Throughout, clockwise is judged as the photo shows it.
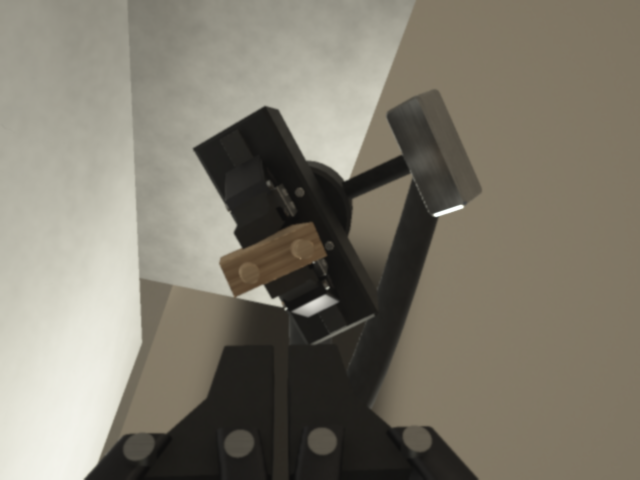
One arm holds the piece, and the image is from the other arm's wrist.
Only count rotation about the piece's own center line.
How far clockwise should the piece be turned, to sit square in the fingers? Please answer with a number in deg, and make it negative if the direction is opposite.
-6
